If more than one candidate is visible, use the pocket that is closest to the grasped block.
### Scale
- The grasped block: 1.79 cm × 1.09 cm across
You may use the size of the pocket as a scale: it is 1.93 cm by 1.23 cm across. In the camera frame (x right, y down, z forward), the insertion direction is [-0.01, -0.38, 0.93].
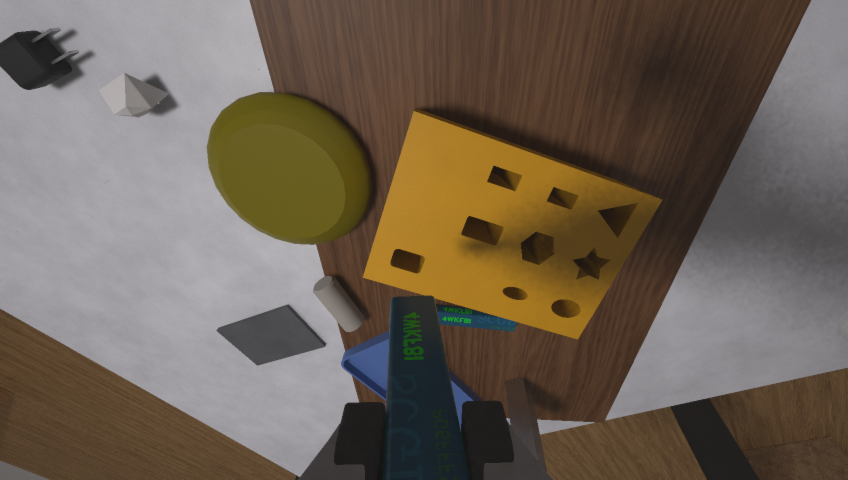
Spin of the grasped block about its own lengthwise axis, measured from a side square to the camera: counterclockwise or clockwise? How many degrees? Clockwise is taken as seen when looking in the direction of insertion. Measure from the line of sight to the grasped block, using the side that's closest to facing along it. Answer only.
Clockwise, 3°

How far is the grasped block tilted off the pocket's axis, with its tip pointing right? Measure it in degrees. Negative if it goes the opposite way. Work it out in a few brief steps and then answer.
Tip at x=412, y=307
50 mm back along its center line: x=419, y=399
If it were straight, that would be at x=409, y=406
The difference has a component of 9.9 px right
At about 3.63 px/mm, that's 9.9 / 3.63 = 2.7 mm
Its back end leans asin(2.7 / 50) = 3° that way, so its tip points left
=> -3

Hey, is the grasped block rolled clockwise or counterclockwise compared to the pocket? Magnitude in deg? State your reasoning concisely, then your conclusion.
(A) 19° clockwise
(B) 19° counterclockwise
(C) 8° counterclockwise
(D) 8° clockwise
Across its tip, its midline runs from x=392, y=307 to x=432, y=306
Matched to the pocket, that would run from x=393, y=302 to x=431, y=312
So it's rolled about 19° counterclockwise
=> B

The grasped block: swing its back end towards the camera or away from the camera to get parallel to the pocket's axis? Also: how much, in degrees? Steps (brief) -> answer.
If it were straight, the grasped block would be seen about 33° from end-on
It's seen about 30° from end-on
Its back end leans 33 - 30 = 3° towards the camera, so its tip points away from the camera
=> Away, 3°

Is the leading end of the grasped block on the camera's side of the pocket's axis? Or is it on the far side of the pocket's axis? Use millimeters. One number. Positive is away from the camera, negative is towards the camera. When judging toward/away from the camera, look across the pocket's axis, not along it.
-11.8

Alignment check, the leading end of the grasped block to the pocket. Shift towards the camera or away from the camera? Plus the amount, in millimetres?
Away, 11.8 mm

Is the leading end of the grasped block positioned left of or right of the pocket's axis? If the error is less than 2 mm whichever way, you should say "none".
Right
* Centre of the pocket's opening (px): x=407, y=261
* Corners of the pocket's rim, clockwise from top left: x=395, y=247, x=426, y=257, x=419, y=274, x=389, y=265
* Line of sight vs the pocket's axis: 26°
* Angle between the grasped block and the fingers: 4°
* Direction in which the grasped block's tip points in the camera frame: [-0.07, -0.33, 0.94]
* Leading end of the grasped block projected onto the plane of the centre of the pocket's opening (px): x=415, y=243
